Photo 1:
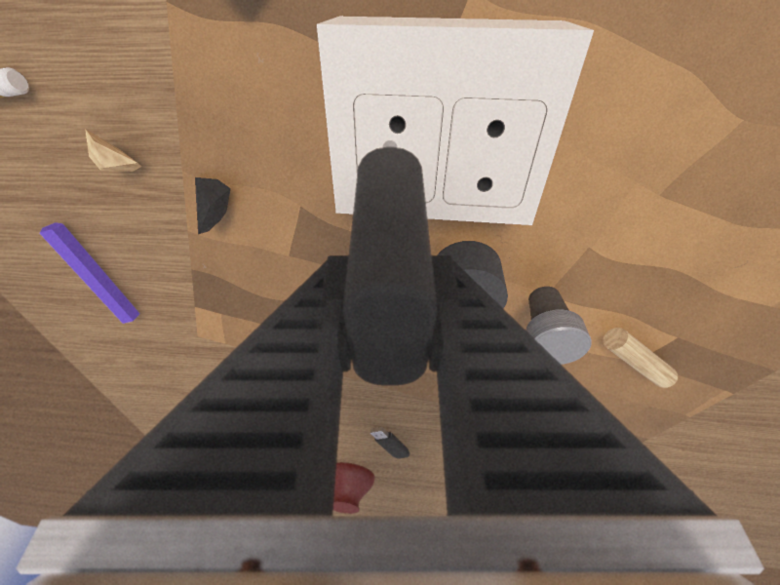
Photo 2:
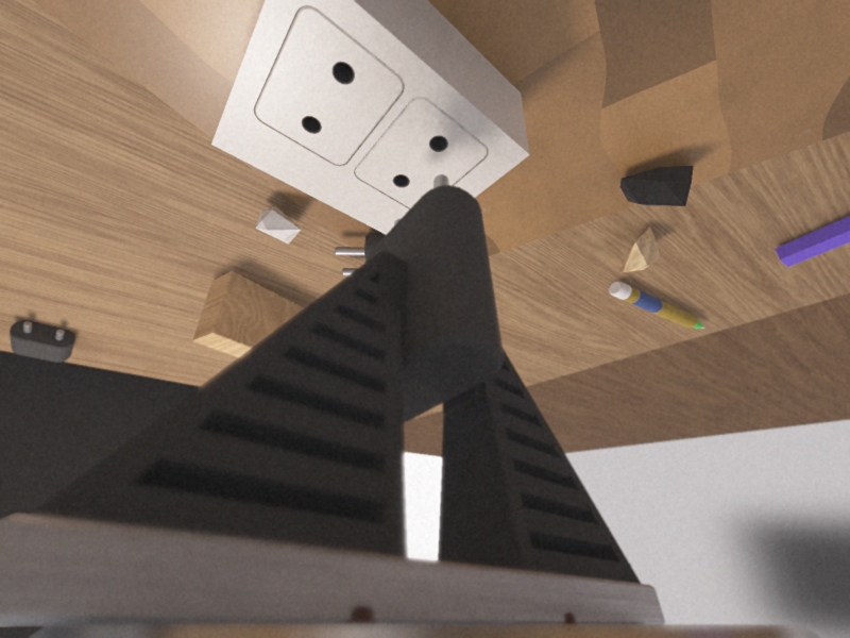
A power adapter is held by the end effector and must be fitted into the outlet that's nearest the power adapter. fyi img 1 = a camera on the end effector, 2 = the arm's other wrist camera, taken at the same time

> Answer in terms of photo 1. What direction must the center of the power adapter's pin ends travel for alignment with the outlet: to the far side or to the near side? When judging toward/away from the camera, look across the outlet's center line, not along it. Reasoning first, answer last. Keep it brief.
Photo 1: tip at [390, 175], outlet at [396, 153]
Photo 2: tip at [420, 202], outlet at [418, 163]
Let g be the gap along the axis, d the offset away from photo 1's camera, and s the offset to the right in photo 1
s ≈ -0.4 mm
In photo 1 it looks 6.6 mm out along the axis: 0.35 g + 0.94 d = 6.6
In photo 2 it looks 10.8 mm out along the axis: 0.65 g - 0.49 d - 0.58 s = 10.8
Solving: g = 16.8 mm, d = 0.8 mm
Final answer: near side
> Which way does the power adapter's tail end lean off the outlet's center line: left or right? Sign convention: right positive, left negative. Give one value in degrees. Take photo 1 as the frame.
8
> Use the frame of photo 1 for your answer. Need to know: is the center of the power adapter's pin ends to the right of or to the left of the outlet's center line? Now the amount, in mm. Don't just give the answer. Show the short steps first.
Tip at [390, 175], outlet at [396, 153]
Gap along the axis ≈ 16.8 mm
Pushed straight in, it lands at [395, 155]
Its miss has a component of 1.2 px left
Scale that way ≈ 2.86 px/mm
Offset = 1.2 / 2.86 = 0.4 mm
Final answer: left, 0.4 mm
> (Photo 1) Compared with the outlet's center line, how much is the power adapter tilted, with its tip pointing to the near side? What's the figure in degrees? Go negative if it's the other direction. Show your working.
Tip at [390, 175]
50 mm back along its center line: [390, 300]
If it were straight, that would be at [364, 272]
The difference has a component of 23.9 px to the far side
At about 3.43 px/mm, that's 23.9 / 3.43 = 7.0 mm
Its tail end leans asin(7.0 / 50) = 8° that way, so its tip points to the near side
Final answer: 8
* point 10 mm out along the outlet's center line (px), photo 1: [394, 164]
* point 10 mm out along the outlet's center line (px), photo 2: [417, 186]
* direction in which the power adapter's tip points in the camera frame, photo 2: [0.00, -0.78, 0.63]
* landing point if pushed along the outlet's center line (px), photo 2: [421, 163]
